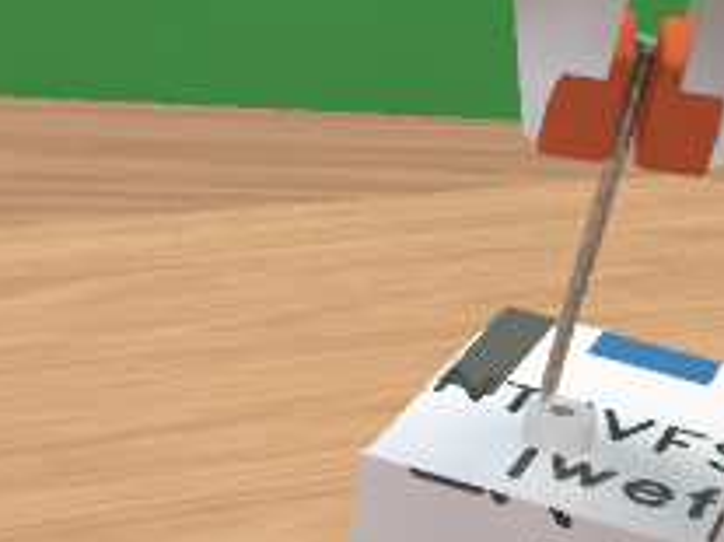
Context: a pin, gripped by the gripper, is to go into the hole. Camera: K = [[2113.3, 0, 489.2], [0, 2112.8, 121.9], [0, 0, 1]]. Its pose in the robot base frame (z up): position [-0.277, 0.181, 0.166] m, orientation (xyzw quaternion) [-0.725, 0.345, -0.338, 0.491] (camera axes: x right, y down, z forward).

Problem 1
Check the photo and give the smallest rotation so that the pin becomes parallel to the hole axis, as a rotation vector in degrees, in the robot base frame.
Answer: [-4, -5, 0]
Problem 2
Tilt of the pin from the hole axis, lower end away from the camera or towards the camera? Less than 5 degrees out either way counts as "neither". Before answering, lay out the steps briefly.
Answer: If it were straight, the pin would be seen about 66° from end-on
It's seen about 69° from end-on
Its rear end leans 69 - 66 = 3° away from the camera, so its lower end points towards the camera
So: neither
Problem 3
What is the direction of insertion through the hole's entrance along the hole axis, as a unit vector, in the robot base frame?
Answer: [0.00, 0.00, -1.00]
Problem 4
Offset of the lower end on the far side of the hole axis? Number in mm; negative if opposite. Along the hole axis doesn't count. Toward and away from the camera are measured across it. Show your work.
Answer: Lower end at [541, 410], hole at [561, 410]
Gap along the axis ≈ 1.6 mm
Pushed straight in, it lands at [539, 424]
Its miss has a component of 17.5 px towards the camera
Scale that way ≈ 3.85 px/mm
Offset = 17.5 / 3.85 = 4.5 mm
So: -4.5
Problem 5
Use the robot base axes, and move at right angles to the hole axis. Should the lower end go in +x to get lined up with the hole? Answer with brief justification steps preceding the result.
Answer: Move right ≈ 2.1 mm, along [0.45, -0.89, 0.00]
Move away from the camera ≈ 4.5 mm, along [0.89, 0.45, 0.00]
x: 2.1 × 0.45 + 4.5 × 0.89 = 5.0 mm
So: yes
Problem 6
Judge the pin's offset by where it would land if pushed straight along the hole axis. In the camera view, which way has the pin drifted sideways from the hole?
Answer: To the left
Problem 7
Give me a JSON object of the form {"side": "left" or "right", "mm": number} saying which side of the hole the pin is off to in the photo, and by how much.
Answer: {"side": "left", "mm": 2.1}
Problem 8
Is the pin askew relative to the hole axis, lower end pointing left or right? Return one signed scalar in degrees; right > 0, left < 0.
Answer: -6
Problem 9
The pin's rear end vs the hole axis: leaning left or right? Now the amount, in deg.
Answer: right, 6 degrees
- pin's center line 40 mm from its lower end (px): [645, 57]
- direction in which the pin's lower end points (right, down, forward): [-0.26, 0.93, 0.25]
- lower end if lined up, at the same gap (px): [564, 397]
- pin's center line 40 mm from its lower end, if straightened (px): [604, 52]
